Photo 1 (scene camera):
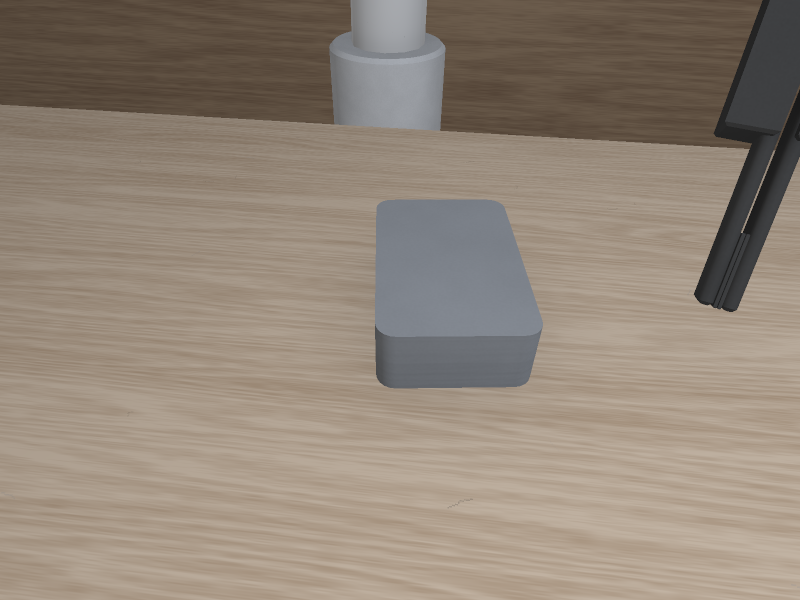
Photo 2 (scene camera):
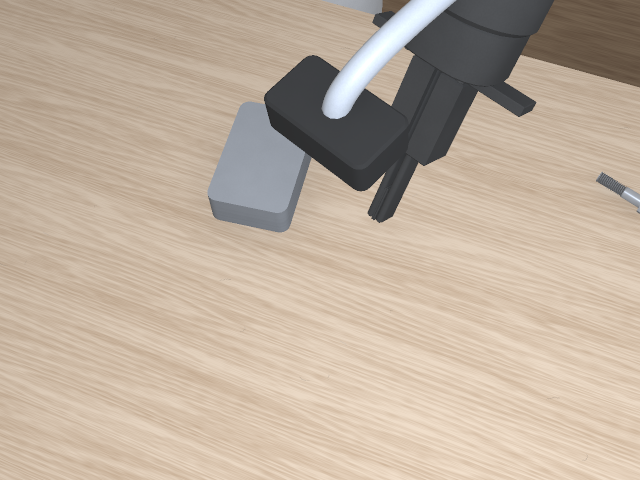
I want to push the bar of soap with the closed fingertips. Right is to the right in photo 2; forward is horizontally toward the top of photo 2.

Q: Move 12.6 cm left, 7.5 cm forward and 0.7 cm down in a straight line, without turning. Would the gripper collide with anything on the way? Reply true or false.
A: true
